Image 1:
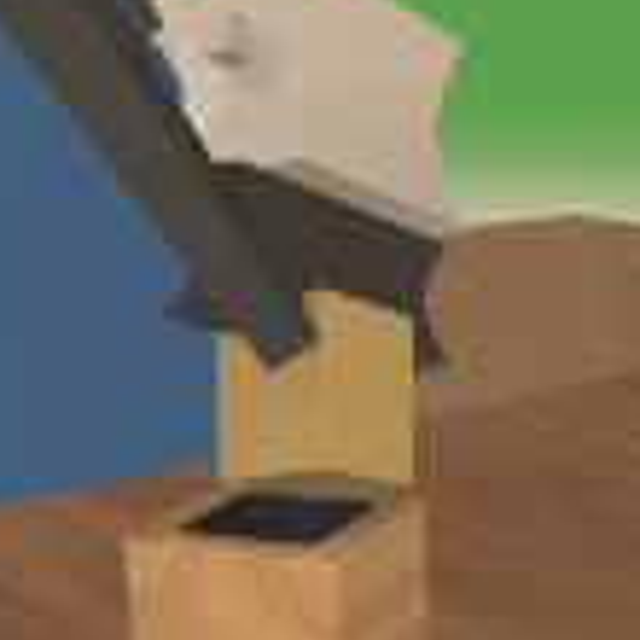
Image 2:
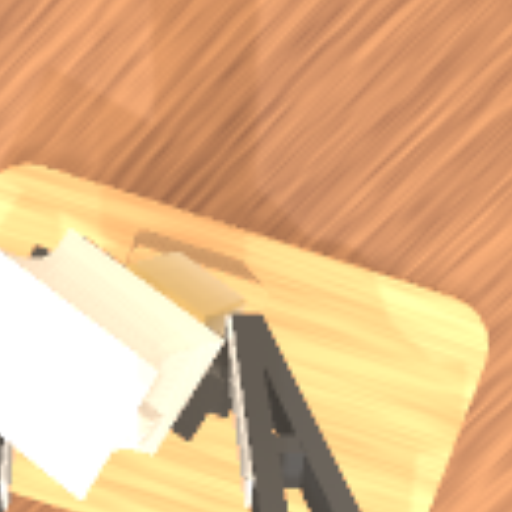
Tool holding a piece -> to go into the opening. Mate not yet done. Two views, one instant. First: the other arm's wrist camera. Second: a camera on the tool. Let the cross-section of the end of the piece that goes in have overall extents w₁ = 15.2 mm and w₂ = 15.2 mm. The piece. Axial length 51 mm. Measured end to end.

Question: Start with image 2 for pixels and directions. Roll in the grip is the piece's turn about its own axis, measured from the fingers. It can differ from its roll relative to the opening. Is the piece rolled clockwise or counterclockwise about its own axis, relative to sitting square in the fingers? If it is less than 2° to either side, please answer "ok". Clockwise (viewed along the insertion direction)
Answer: clockwise

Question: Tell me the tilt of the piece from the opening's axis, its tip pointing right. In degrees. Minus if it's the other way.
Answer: 25

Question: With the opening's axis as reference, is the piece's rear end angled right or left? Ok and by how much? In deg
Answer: left, 25°

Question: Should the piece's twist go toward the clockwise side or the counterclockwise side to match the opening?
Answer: counterclockwise

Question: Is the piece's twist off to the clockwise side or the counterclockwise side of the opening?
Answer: clockwise

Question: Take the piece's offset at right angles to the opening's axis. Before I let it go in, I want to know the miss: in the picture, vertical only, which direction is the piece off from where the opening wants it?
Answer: Up

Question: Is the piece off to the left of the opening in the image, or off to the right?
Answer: It's off to the right.

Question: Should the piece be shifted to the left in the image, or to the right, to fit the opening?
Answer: It should be shifted to the left.

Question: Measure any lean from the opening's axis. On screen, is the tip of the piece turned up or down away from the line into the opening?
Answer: up

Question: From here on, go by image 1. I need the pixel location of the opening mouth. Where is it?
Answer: (279, 516)

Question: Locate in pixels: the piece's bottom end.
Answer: (318, 484)

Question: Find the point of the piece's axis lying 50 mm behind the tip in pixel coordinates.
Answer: (313, 32)

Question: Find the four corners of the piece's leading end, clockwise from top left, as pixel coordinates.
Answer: (221, 482), (325, 468), (412, 485), (312, 498)

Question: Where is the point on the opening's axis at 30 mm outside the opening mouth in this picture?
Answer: (261, 237)

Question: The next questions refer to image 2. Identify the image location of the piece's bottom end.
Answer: (191, 311)

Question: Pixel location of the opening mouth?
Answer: (180, 335)

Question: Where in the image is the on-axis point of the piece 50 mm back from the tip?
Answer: (39, 369)

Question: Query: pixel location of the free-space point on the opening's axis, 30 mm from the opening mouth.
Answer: (186, 367)

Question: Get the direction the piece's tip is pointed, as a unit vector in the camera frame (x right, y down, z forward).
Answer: [0.45, -0.18, 0.88]

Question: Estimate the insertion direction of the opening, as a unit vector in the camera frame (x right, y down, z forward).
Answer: [0.03, -0.17, 0.98]

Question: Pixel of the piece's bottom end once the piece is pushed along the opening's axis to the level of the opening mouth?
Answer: (190, 308)

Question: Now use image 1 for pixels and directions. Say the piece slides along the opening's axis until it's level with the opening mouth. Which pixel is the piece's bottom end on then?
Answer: (320, 521)
